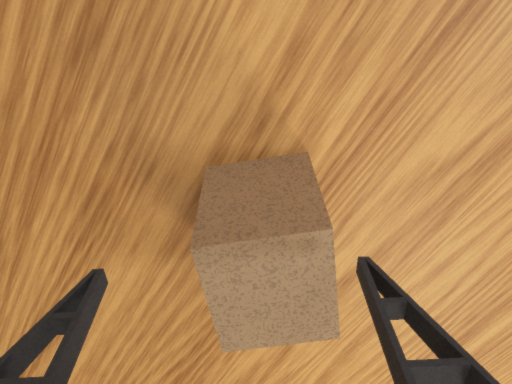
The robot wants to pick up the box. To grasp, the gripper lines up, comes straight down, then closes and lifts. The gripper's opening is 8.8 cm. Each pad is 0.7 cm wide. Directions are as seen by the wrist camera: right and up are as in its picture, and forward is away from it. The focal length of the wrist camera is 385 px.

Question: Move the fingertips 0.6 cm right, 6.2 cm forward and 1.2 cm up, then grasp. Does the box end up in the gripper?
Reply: Yes

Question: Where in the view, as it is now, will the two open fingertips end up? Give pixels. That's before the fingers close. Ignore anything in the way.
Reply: (166, 225) and (337, 217)

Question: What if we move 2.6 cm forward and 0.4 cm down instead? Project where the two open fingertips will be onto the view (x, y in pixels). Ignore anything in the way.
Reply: (130, 270) and (340, 261)

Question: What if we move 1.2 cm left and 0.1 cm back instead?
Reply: (72, 276) and (324, 264)

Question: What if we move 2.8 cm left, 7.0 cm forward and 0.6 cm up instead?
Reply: (104, 236) and (269, 228)

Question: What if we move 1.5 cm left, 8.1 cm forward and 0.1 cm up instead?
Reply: (135, 243) and (291, 236)

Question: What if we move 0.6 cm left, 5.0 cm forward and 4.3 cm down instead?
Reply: (134, 342) and (317, 334)

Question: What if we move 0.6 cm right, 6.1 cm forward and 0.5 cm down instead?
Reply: (165, 260) and (337, 252)

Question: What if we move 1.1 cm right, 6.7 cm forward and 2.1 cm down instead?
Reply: (176, 287) and (343, 280)
